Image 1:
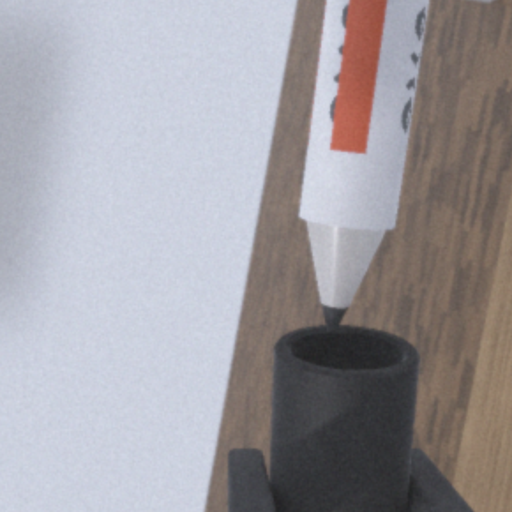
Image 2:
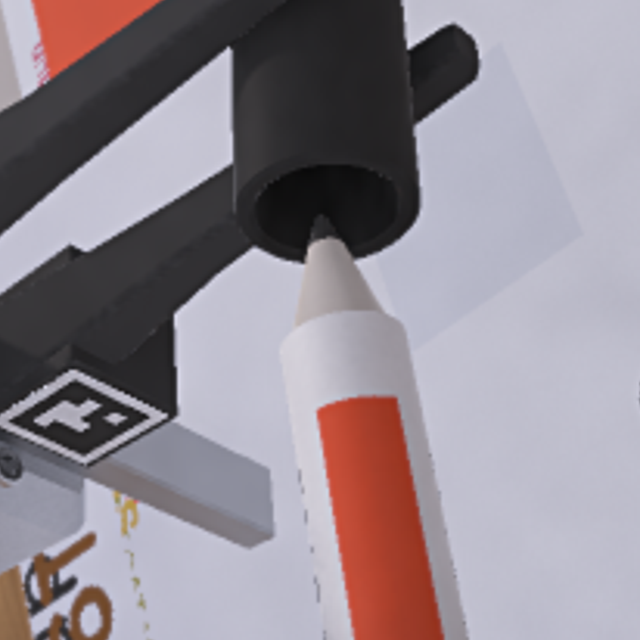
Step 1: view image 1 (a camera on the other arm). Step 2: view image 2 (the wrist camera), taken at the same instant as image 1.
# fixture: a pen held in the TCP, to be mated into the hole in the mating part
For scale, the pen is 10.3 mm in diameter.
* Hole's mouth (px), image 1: [346, 347]
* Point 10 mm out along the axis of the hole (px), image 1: [351, 261]
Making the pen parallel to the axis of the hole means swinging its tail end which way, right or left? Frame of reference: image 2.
Left
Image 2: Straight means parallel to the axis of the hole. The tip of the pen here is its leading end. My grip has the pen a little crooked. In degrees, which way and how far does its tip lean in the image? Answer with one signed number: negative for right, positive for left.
6°
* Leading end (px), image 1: [331, 331]
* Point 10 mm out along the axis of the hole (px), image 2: [332, 310]
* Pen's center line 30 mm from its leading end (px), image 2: [378, 540]
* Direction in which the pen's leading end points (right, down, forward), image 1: [-0.09, 0.97, 0.23]
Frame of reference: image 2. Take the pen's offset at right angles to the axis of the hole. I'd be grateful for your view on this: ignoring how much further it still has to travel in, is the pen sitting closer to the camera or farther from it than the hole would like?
closer
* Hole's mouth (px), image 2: [327, 213]
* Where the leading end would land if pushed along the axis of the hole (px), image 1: [330, 345]
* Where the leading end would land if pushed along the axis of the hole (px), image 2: [319, 202]
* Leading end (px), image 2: [320, 218]
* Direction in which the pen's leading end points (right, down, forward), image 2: [-0.09, -0.88, 0.47]
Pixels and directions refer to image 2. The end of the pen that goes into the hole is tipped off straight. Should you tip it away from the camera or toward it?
away
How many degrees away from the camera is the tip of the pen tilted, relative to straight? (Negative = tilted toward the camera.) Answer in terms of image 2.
-2°
